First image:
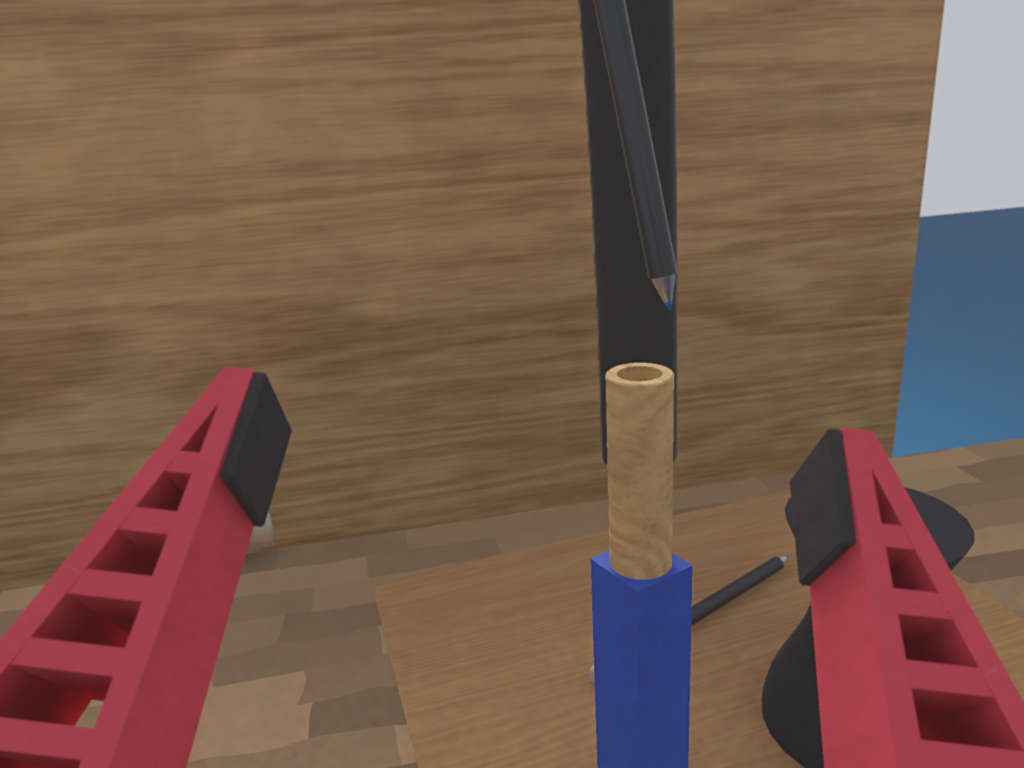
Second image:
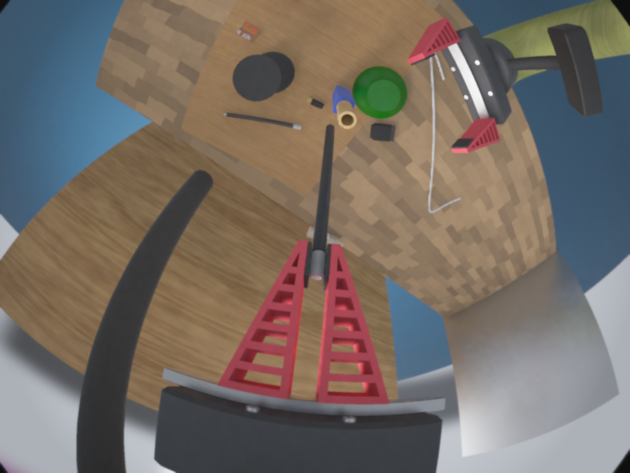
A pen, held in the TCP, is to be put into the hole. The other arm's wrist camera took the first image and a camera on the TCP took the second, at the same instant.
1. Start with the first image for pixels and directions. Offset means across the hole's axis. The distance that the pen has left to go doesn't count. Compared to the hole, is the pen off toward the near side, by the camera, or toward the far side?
Toward the far side, 13 mm.

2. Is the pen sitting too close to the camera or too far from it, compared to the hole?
Too far

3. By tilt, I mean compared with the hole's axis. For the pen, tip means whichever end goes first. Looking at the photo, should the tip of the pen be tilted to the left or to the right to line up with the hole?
To the left.

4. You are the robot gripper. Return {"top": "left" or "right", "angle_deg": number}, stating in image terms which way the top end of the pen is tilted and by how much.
{"top": "left", "angle_deg": 11}

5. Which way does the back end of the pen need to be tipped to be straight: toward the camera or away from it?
The back end needs to be tipped toward the camera.

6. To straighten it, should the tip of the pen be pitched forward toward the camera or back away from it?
The tip should be pitched back away from the camera.

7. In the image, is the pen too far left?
No

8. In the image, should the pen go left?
Yes

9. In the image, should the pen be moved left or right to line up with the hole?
Left
